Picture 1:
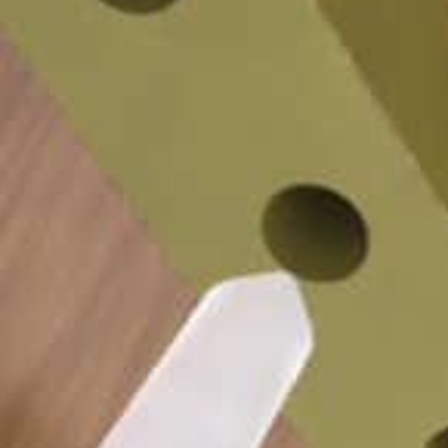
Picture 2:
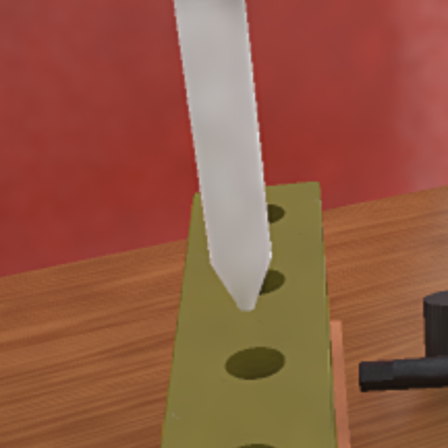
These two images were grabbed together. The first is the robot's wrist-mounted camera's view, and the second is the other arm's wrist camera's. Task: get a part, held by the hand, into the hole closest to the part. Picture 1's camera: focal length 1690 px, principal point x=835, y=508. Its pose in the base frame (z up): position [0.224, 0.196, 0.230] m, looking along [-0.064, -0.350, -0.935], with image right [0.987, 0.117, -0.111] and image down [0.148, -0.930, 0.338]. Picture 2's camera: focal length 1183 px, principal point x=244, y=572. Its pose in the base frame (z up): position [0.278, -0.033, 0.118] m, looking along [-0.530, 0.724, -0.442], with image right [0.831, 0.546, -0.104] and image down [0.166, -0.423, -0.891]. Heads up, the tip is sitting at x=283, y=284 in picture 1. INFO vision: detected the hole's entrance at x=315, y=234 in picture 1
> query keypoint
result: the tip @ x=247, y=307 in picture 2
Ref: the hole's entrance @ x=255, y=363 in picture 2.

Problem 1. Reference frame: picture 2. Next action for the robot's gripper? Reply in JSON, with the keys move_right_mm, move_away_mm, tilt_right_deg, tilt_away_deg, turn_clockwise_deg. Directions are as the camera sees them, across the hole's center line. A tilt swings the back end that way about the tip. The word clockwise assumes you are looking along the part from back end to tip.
{"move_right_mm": 0.2, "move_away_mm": 0.0, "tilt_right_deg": 0, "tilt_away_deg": 0, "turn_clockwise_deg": 0}
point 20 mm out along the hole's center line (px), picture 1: x=263, y=317
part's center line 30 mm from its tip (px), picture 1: x=191, y=432
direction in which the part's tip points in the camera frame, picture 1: [0.00, -0.55, 0.83]
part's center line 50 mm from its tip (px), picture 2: x=213, y=30
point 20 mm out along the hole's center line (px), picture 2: x=243, y=269
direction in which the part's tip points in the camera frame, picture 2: [0.11, 0.74, 0.66]
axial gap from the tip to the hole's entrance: 12.2 mm
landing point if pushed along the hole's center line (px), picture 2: x=254, y=363
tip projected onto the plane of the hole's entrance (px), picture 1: x=313, y=235
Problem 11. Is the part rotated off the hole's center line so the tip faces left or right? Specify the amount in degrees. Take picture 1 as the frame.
left, 0.3 deg
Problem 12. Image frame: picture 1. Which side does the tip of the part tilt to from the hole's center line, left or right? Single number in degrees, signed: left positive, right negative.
0.3
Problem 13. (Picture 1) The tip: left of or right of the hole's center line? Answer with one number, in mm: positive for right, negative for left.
-0.2
